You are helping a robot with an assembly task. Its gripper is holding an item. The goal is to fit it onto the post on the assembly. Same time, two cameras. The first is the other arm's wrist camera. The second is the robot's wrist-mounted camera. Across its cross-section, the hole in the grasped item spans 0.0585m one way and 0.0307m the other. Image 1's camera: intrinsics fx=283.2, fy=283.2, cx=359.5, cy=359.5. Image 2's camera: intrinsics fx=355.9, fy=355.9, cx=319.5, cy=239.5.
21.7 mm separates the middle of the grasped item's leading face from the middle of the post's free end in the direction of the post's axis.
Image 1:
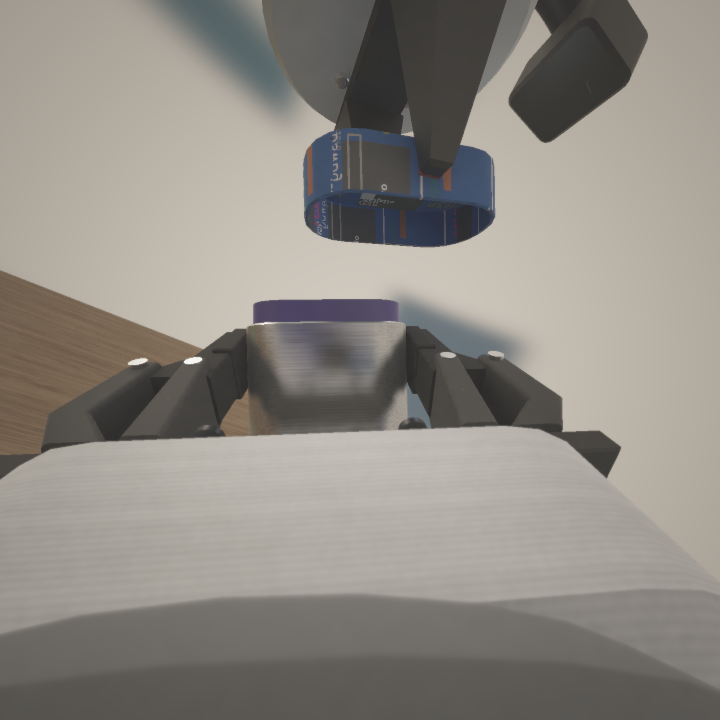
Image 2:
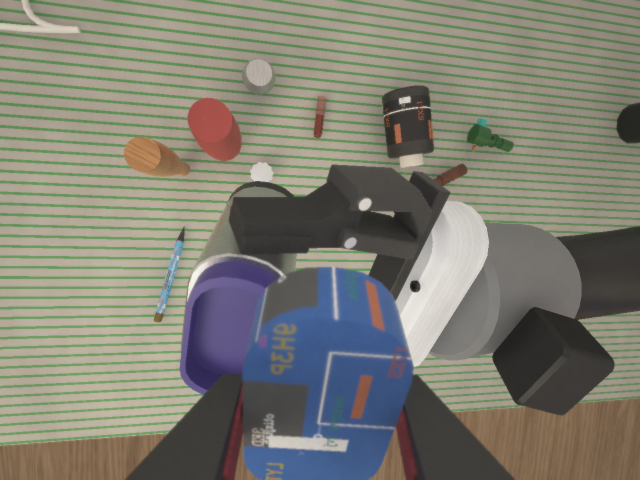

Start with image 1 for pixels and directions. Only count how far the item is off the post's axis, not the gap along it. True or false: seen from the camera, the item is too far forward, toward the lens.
True
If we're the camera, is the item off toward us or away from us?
toward us
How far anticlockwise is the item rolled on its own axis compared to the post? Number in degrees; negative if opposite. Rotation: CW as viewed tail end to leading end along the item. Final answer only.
10
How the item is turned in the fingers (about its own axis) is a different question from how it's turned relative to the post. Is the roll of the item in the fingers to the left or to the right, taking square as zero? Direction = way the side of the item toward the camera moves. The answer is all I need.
left
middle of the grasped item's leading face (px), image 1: (399, 225)
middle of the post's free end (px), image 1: (327, 306)
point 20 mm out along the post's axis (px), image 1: (326, 256)
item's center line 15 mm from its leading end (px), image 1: (399, 178)
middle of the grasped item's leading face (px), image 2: (319, 364)
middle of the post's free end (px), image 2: (228, 346)
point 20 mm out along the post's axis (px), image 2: (212, 401)
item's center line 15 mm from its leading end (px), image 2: (319, 420)
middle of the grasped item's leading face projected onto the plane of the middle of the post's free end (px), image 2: (319, 306)
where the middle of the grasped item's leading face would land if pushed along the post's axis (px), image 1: (401, 292)
